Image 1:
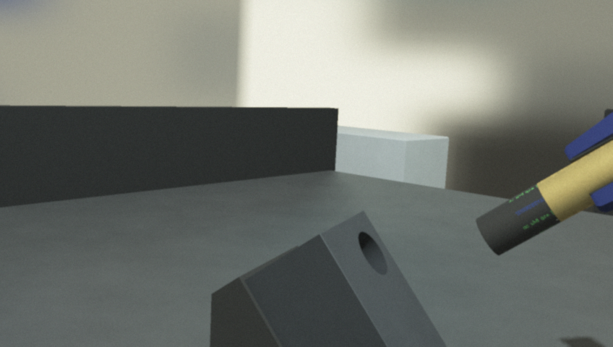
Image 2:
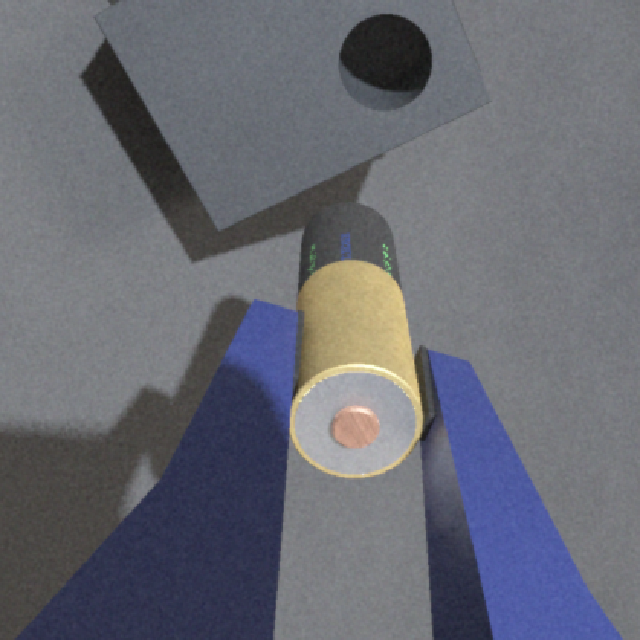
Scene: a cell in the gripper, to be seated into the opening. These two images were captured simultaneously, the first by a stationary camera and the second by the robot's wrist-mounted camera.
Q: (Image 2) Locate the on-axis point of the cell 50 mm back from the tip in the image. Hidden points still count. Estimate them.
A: (353, 370)
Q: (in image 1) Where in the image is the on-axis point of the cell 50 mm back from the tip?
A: (596, 176)
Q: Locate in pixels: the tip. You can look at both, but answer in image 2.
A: (347, 245)
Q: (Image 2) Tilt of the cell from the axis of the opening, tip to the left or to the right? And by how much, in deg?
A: Left, 1°
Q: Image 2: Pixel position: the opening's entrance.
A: (385, 63)
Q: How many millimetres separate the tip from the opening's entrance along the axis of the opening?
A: 40.9 mm
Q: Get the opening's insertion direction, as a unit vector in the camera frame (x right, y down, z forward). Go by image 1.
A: [-0.77, 0.51, 0.38]
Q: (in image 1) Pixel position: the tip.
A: (487, 237)
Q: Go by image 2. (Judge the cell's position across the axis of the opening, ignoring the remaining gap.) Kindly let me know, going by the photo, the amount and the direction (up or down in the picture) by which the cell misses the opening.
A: Down, 27.0 mm
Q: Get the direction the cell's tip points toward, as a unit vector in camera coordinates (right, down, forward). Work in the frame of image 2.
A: [0.00, -0.49, 0.87]
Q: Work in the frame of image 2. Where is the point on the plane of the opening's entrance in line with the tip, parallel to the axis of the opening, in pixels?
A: (346, 182)
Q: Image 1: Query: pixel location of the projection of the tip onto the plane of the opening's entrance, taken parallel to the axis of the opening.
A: (408, 280)
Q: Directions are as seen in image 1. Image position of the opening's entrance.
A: (373, 253)
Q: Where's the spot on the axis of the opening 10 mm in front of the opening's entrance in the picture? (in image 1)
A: (392, 242)
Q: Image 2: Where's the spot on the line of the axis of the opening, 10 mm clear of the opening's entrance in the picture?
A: (387, 72)
